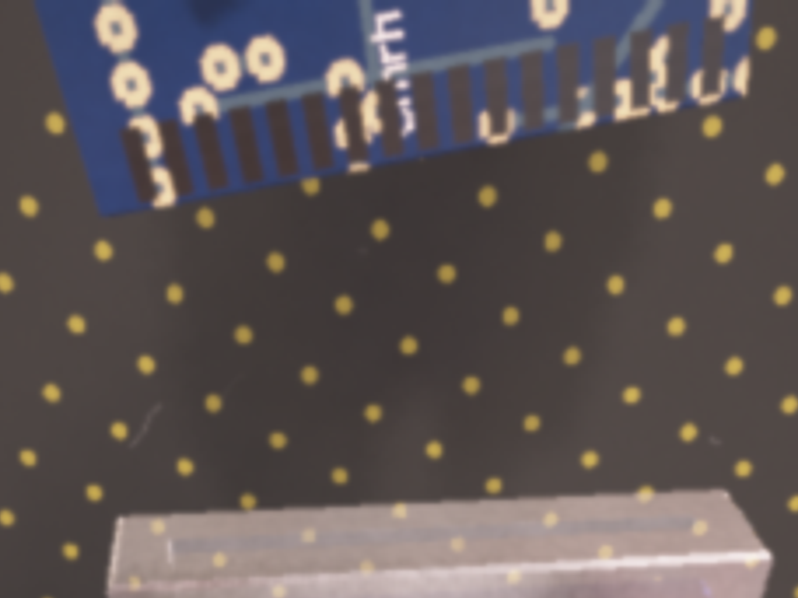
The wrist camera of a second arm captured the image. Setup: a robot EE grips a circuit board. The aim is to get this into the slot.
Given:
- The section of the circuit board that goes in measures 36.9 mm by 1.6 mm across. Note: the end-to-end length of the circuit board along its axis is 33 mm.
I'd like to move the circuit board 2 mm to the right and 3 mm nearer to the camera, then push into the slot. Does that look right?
Not yet. Tilt the circuit board's tail end 9° to the right, pivoting on its leading end. Then make that move, and slide it straight in.
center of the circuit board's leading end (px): (420, 155)
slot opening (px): (440, 533)
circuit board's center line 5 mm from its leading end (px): (408, 48)
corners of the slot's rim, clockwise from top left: (170, 539), (693, 515), (701, 528), (169, 554)
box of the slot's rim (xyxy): [169, 515, 701, 554]
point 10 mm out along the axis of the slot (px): (445, 390)
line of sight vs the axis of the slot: 61°
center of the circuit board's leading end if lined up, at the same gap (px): (454, 171)
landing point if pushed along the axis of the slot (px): (413, 510)
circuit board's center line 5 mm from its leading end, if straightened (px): (422, 47)
